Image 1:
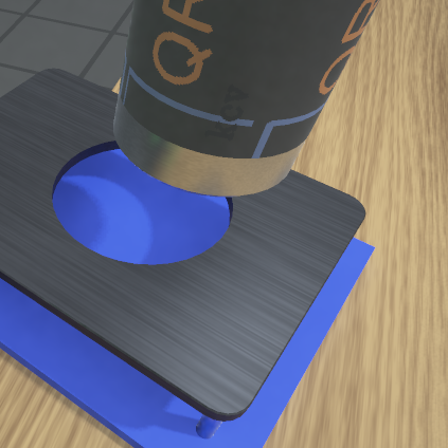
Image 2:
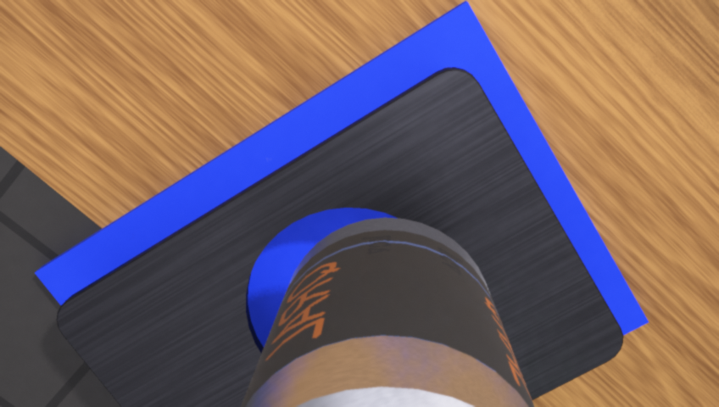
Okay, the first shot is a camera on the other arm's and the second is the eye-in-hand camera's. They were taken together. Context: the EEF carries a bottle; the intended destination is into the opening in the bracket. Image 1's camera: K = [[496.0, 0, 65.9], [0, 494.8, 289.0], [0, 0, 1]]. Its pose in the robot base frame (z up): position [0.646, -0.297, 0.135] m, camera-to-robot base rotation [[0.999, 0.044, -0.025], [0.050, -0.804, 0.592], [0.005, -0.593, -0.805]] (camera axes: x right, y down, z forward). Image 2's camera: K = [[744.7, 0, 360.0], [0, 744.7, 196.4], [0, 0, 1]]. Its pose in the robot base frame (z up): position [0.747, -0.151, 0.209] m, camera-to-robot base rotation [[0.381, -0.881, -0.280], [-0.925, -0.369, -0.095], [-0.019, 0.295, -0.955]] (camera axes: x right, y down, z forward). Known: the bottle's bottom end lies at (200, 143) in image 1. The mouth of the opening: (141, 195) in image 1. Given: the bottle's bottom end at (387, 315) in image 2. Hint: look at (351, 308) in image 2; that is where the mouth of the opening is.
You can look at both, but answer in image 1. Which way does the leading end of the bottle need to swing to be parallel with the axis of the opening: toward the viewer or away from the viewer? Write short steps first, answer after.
Leading end at (200, 143)
30 mm back along its center line: (238, 28)
If it were straight, that would be at (230, 31)
The difference has a component of 3.8 px away from the viewer
At about 2.15 px/mm, that's 3.8 / 2.15 = 1.8 mm
Its back end leans asin(1.8 / 30) = 3° that way, so its leading end points toward the viewer
So: away
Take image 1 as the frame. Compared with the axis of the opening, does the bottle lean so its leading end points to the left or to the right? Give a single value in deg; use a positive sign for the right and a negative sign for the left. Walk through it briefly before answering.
Leading end at (200, 143)
30 mm back along its center line: (238, 28)
If it were straight, that would be at (230, 31)
The difference has a component of 7.8 px to the right
At about 4.6 px/mm, that's 7.8 / 4.6 = 1.7 mm
Its back end leans asin(1.7 / 30) = 3° that way, so its leading end points to the left
So: -3
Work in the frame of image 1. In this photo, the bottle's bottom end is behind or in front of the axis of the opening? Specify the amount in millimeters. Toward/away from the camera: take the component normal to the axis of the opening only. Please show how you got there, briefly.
Image 1: leading end at (200, 143), opening at (141, 195)
Image 2: leading end at (387, 315), opening at (351, 308)
Let g be the gap along the axis, d the offset away from image 1's camera, and s the offset to the right in image 1
s ≈ 13.3 mm
In image 1 it looks 15.9 mm out along the axis: 0.74 g + 0.67 d - 0.04 s = 15.9
In image 2 it looks 8.5 mm across the axis (right is positive): -0.86 d + 0.51 s = 8.5
Solving: g = 24.0 mm, d = -2.0 mm
So: 2.0 mm in front
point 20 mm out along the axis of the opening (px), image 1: (150, 142)
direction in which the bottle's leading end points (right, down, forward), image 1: [-0.07, 0.62, 0.78]
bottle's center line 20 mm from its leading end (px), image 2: (387, 351)
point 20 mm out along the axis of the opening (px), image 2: (348, 344)
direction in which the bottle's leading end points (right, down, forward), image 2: [0.04, -0.22, 0.98]
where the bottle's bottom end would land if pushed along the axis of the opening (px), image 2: (385, 274)
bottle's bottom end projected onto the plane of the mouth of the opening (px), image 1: (183, 207)
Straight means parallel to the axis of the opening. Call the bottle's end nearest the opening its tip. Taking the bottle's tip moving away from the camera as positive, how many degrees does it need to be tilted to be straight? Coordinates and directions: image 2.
-5°
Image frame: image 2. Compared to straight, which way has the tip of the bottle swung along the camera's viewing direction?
Away from the camera
